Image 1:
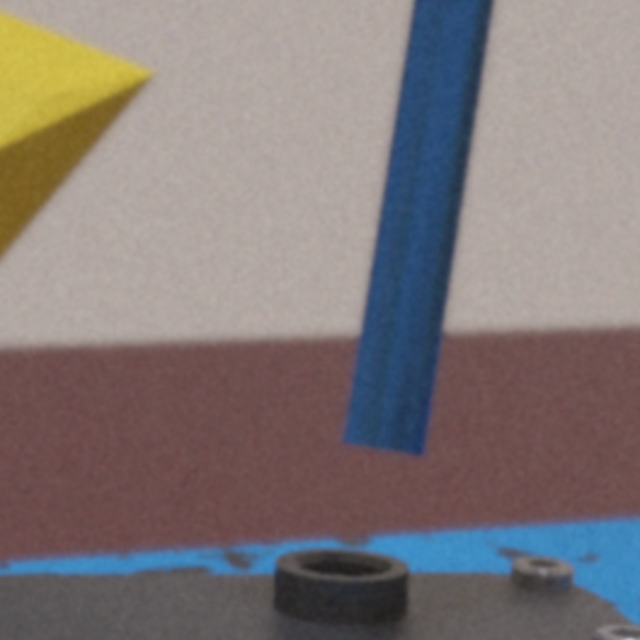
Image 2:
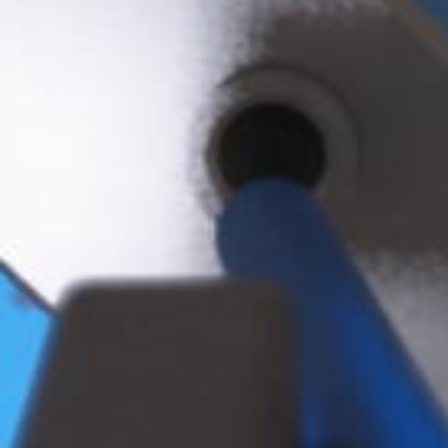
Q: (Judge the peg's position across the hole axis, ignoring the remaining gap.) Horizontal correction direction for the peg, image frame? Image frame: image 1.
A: left
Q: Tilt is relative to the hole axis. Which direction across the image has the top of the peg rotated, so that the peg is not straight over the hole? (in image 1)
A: Right
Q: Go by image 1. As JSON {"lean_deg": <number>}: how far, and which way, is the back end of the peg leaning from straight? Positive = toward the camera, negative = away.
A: {"lean_deg": -11.3}
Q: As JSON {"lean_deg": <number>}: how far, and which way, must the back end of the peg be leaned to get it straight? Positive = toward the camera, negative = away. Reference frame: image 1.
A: {"lean_deg": 11.3}
